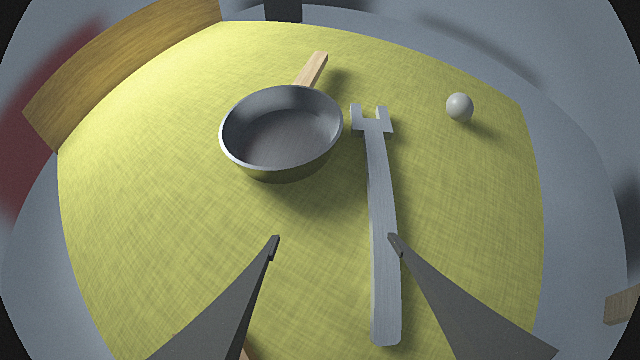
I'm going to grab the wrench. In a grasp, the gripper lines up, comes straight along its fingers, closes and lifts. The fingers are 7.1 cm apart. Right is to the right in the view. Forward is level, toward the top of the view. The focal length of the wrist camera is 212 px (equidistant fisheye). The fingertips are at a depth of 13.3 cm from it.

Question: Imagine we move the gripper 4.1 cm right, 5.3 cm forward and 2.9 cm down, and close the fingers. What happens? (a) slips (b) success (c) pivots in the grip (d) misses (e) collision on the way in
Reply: b

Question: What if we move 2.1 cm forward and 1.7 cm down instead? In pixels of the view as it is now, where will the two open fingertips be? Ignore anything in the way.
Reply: (285, 217) and (377, 216)
